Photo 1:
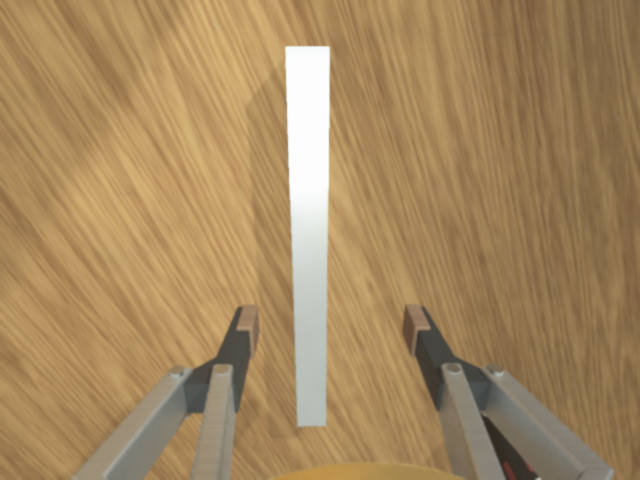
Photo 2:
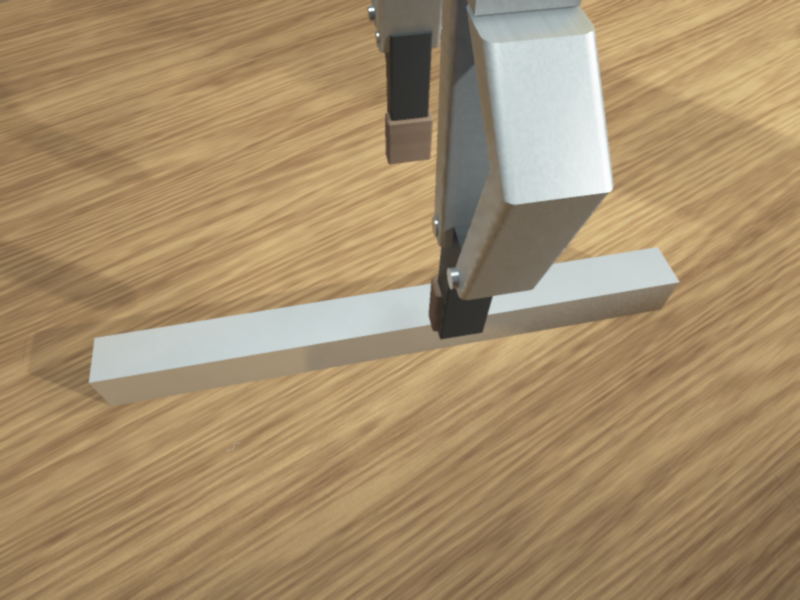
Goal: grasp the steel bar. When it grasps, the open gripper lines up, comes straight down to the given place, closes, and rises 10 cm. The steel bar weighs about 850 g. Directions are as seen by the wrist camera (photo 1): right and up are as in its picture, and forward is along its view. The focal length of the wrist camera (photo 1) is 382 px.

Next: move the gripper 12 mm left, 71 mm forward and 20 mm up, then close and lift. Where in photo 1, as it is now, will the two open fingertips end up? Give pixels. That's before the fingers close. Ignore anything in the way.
(258, 264) and (360, 265)

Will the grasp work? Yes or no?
Yes

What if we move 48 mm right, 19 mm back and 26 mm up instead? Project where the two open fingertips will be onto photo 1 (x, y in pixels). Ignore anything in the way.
(371, 264) and (531, 264)

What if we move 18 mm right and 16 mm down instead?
(298, 353) and (442, 353)

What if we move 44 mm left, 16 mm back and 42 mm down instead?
(147, 429) and (306, 427)

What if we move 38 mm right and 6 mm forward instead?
(342, 315) and (480, 315)
